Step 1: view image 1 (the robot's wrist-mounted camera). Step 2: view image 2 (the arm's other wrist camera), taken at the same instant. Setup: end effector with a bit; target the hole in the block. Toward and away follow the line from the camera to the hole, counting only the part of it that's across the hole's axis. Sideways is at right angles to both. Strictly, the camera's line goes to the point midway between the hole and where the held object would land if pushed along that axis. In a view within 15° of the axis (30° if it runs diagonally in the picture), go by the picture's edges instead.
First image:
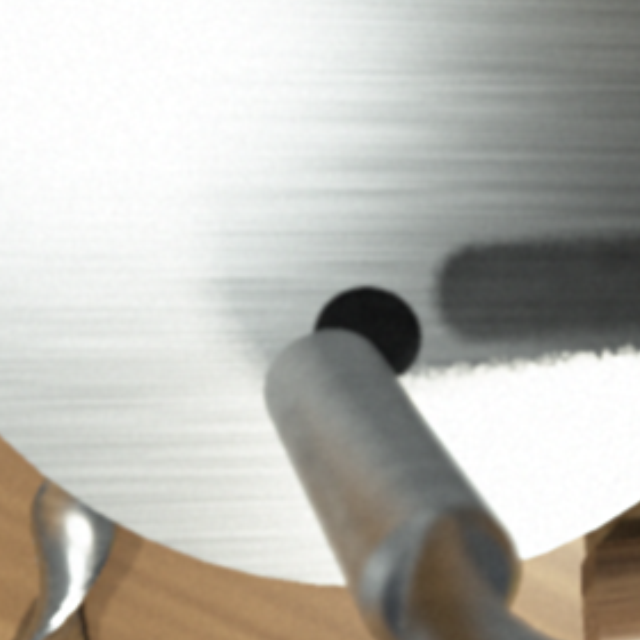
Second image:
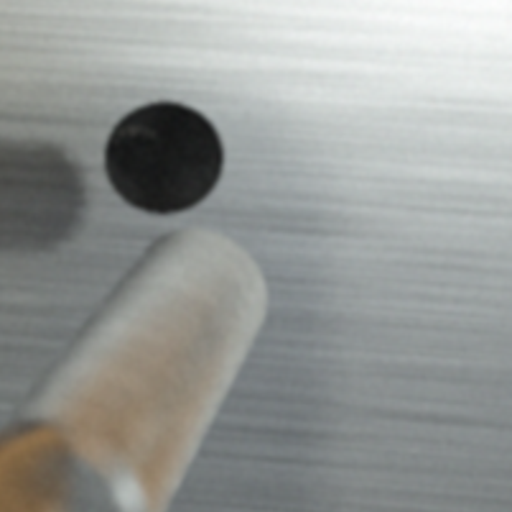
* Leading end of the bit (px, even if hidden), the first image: [323, 383]
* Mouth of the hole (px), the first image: [368, 336]
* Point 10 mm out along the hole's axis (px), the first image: [350, 368]
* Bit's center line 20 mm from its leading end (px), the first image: [375, 469]
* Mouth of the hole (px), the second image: [163, 158]
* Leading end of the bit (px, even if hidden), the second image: [201, 288]
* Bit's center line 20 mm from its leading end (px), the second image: [139, 381]
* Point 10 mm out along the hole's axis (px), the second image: [181, 192]
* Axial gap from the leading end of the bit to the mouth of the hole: 23.6 mm
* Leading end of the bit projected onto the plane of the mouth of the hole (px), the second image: [156, 193]
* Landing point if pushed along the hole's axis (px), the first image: [370, 305]
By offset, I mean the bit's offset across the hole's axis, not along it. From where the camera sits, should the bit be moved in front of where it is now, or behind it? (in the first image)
behind
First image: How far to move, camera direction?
3.2 mm away from the camera.
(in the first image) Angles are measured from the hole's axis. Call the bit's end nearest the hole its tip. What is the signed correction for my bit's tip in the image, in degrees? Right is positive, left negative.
19°
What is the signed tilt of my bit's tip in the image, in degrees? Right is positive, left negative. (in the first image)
-19°
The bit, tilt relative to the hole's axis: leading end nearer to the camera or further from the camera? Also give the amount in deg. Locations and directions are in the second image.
12 degrees further
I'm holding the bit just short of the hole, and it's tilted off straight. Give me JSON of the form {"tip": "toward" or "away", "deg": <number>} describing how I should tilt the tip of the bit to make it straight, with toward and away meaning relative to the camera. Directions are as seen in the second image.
{"tip": "toward", "deg": 12}
